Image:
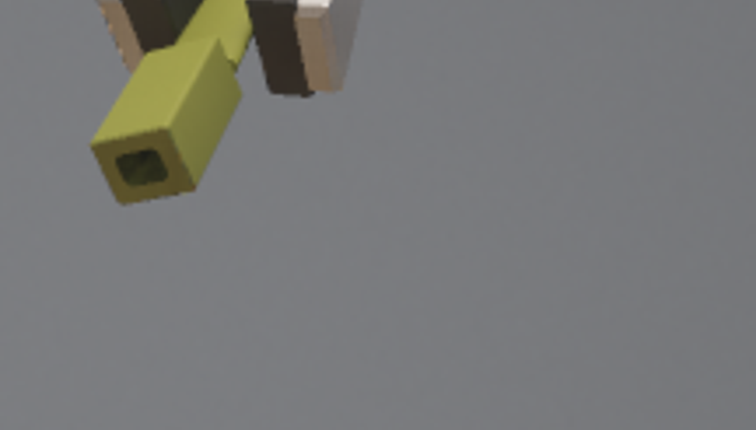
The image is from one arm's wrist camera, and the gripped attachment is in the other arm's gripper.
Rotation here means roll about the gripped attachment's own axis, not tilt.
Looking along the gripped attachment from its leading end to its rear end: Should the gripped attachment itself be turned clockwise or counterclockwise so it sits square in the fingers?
Clockwise
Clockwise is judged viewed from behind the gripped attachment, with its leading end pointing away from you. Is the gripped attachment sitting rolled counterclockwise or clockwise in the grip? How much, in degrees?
Clockwise, 20°
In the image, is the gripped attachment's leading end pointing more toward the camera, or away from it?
Toward
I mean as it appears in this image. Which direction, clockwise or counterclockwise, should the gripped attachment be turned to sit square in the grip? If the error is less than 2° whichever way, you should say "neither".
Clockwise
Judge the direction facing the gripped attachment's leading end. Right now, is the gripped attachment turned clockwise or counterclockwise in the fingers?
Counterclockwise
